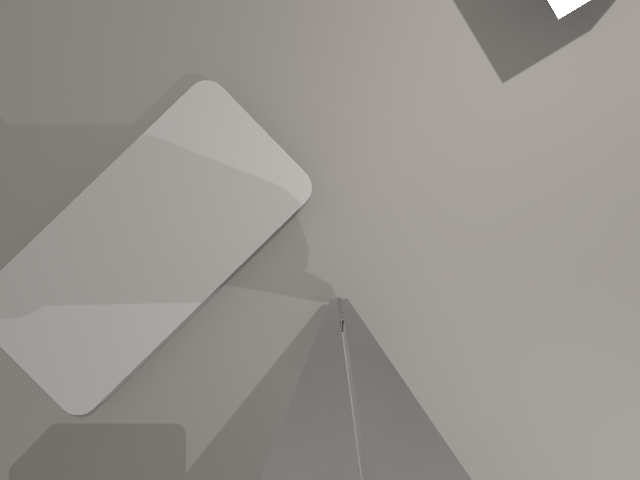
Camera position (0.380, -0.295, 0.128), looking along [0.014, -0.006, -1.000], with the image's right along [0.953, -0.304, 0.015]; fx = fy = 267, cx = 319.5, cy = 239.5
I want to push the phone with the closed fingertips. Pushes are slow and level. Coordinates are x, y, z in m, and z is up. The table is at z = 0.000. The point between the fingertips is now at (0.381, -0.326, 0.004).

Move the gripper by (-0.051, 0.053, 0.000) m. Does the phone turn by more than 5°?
Yes
